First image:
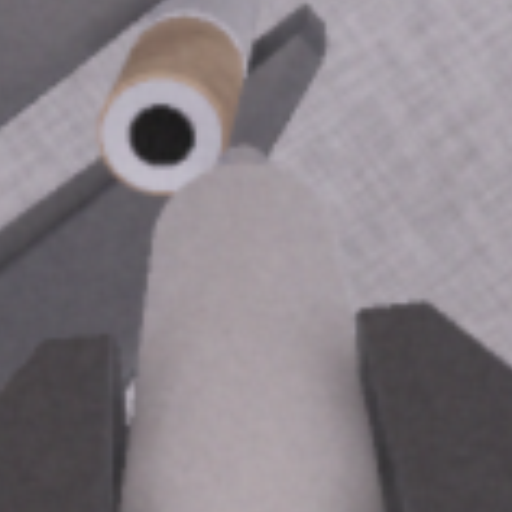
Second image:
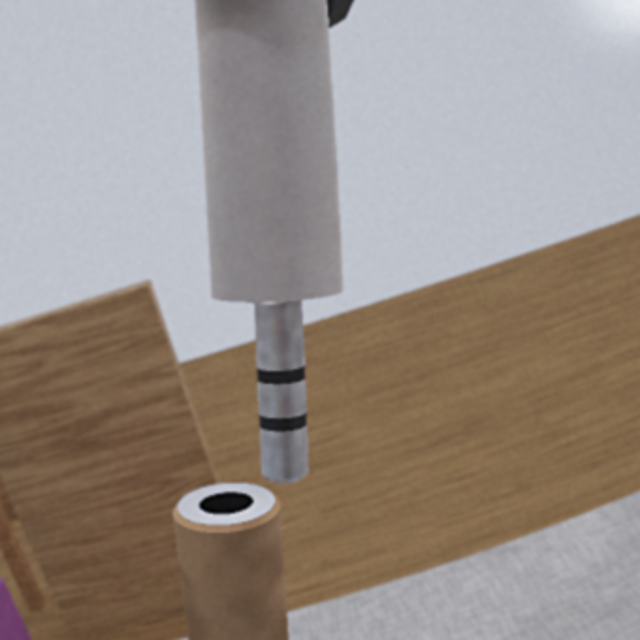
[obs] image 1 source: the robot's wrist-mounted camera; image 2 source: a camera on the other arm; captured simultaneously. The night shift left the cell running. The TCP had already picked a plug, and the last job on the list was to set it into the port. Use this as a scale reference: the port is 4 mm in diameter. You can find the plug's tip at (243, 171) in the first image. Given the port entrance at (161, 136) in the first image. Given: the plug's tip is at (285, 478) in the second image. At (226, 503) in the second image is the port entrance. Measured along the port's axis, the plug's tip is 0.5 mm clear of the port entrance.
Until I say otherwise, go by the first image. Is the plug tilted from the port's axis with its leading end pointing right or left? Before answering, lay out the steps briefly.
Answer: Leading end at (243, 171)
30 mm back along its center line: (248, 367)
If it were straight, that would be at (200, 375)
The difference has a component of 43.9 px right
At about 23.07 px/mm, that's 43.9 / 23.07 = 1.9 mm
Its tail end leans asin(1.9 / 30) = 4° that way, so its leading end points left
=> left
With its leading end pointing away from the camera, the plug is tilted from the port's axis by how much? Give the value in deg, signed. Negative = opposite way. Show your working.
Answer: If it were straight, the plug would be seen about 18° from end-on
It's seen about 17° from end-on
Its tail end leans 18 - 17 = 1° toward the camera, so its leading end points away from the camera
=> +1
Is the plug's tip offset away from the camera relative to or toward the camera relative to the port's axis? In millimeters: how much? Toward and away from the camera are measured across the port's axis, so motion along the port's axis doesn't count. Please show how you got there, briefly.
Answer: The first image: leading end at (243, 171), port at (161, 136)
The second image: leading end at (285, 478), port at (226, 503)
Let g be the gap along the axis, d the offset away from the first image's camera, and s the offset to the right in the first image
s ≈ 5.1 mm
In the first image it looks 0.5 mm out along the axis: 0.31 g + 0.95 d - 0.07 s = 0.5
In the second image it looks 1.5 mm out along the axis: 0.91 g - 0.34 d + 0.25 s = 1.5
Solving: g = 0.5 mm, d = 0.7 mm
=> away, 0.7 mm
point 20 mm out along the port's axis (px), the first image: (119, 250)
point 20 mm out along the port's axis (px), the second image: (200, 227)
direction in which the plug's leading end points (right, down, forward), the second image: [0.06, 0.99, 0.08]
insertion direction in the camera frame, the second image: [0.09, 0.99, 0.14]
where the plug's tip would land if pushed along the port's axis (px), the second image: (285, 484)
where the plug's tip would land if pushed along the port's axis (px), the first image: (243, 169)
